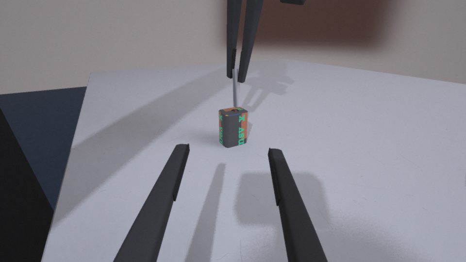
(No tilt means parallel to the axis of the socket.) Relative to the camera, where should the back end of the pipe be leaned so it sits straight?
Toward the camera
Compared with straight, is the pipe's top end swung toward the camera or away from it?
The top end is swung away from the camera.
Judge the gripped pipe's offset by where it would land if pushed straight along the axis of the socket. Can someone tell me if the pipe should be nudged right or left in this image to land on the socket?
It should be nudged left.
